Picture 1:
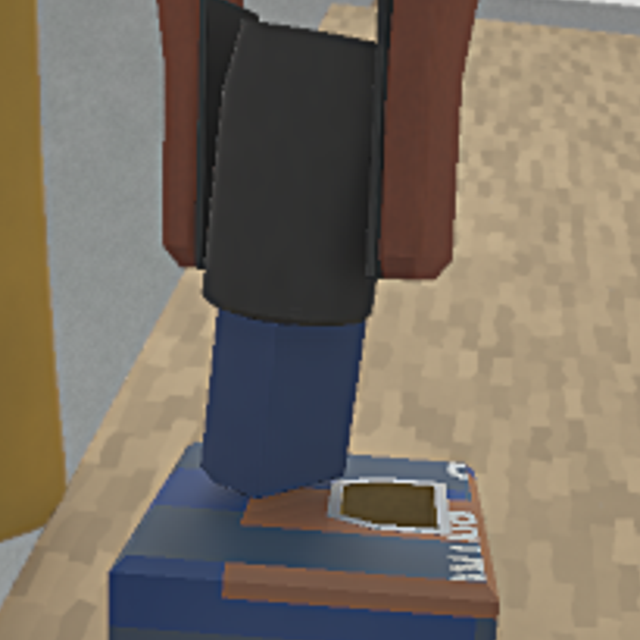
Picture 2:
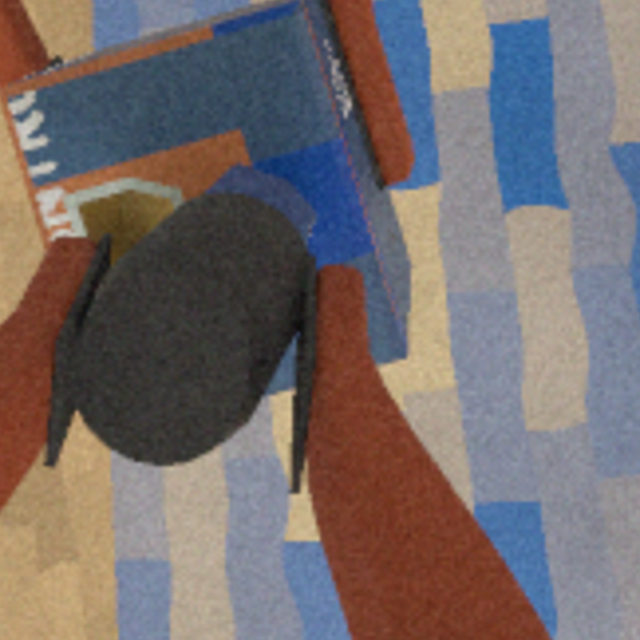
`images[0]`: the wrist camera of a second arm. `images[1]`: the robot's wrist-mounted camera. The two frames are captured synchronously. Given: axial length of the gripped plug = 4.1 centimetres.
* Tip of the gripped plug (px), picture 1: (266, 475)
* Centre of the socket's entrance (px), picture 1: (389, 503)
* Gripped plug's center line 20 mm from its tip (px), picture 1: (291, 273)
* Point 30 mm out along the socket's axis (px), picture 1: (415, 190)
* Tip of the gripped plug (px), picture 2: (259, 240)
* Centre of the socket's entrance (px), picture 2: (140, 256)
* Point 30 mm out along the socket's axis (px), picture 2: (71, 337)
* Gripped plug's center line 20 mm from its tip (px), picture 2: (218, 293)
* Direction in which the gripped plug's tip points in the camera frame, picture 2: [0.14, -0.07, 0.99]
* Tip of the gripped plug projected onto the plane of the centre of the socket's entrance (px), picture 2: (260, 237)
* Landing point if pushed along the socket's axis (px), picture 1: (266, 488)

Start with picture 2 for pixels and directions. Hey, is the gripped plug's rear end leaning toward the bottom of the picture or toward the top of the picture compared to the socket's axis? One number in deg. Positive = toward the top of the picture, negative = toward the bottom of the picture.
-1

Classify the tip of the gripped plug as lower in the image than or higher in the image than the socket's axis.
Higher

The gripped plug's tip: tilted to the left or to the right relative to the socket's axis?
Right

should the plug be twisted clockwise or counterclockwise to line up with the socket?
counterclockwise

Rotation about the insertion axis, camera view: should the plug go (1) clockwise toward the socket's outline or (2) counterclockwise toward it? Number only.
2

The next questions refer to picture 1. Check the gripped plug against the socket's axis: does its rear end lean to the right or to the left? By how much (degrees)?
4° right
